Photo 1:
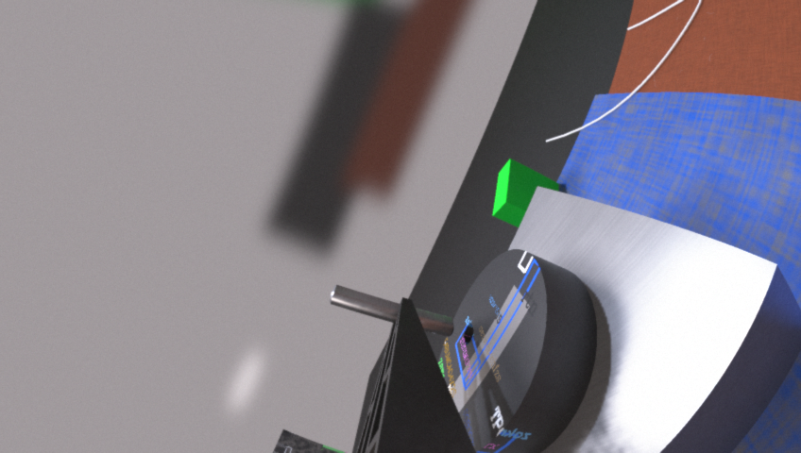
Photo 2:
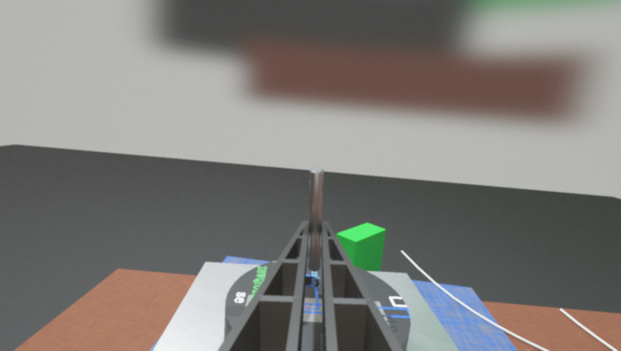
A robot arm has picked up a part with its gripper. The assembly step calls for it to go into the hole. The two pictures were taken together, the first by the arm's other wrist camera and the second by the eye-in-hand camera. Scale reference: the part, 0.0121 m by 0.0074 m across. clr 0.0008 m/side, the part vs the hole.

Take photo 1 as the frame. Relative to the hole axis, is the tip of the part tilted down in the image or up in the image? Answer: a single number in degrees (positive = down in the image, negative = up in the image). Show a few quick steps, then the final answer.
Tip at (451,327)
50 mm back along its center line: (354,300)
If it were straight, that would be at (357,292)
The difference has a component of 8.8 px down in the image
At about 2.06 px/mm, that's 8.8 / 2.06 = 4.3 mm
Its tail end leans asin(4.3 / 50) = 5° that way, so its tip points up in the image
So: -5

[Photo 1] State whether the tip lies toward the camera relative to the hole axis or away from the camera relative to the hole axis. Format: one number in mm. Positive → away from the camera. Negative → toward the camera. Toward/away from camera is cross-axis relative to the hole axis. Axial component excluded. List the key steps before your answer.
Photo 1: tip at (451,327), hole at (468,333)
Photo 2: tip at (314,266), hole at (311,281)
Let g be the gap along the axis, d the offset away from photo 1's camera, and s the offset downward in photo 1
s ≈ -0.3 mm
In photo 1 it looks 9.3 mm out along the axis: 0.93 g + 0.37 d = 9.3
In photo 2 it looks 0.9 mm across the axis (right is positive): -0.54 d - 0.84 s = 0.9
Solving: g = 10.5 mm, d = -1.2 mm
So: -1.2
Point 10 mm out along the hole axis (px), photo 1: (450,327)
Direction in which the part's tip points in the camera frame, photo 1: [0.95, 0.30, 0.09]
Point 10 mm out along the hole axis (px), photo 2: (312,266)
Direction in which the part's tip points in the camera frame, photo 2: [-0.02, 0.97, 0.26]
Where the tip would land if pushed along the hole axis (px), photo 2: (312,282)
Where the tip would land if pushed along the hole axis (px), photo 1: (469,333)

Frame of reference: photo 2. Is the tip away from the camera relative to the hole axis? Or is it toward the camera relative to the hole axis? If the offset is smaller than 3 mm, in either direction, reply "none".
none

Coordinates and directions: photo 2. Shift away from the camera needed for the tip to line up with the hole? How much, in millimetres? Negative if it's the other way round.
0.7
